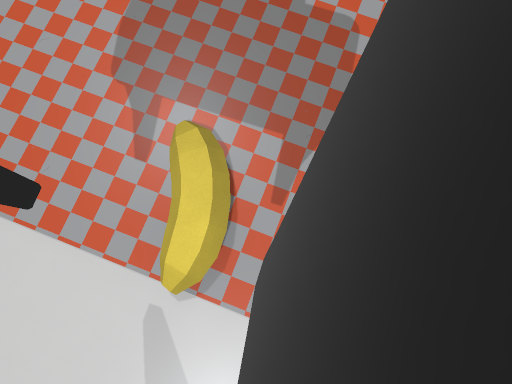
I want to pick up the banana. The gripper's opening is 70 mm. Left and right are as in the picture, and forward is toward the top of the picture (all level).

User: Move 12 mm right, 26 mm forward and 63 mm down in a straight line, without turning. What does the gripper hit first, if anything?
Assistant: Nothing
